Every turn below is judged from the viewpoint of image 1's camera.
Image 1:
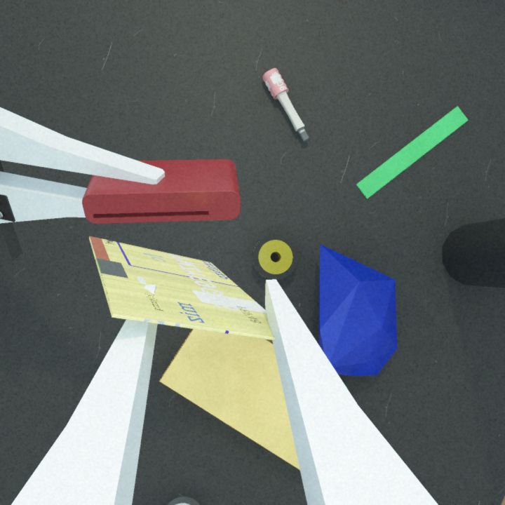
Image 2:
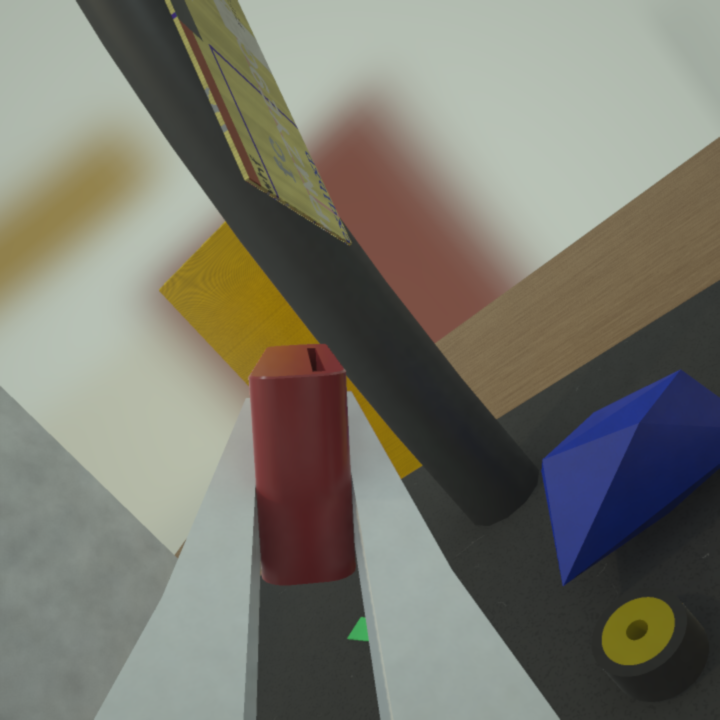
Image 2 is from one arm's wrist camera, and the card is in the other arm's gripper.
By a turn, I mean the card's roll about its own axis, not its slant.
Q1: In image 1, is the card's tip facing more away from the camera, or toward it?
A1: away

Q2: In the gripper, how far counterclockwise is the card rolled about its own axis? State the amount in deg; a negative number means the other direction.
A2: -19

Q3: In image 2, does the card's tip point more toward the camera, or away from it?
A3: toward
